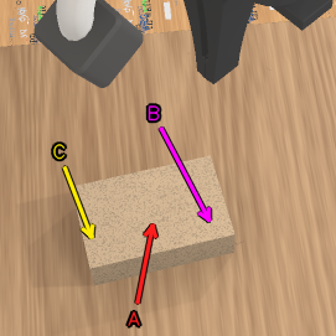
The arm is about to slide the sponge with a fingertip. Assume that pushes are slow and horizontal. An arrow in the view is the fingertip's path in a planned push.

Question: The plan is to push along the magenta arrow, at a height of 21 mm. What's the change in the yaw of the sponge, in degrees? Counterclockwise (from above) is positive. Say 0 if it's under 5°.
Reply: -43
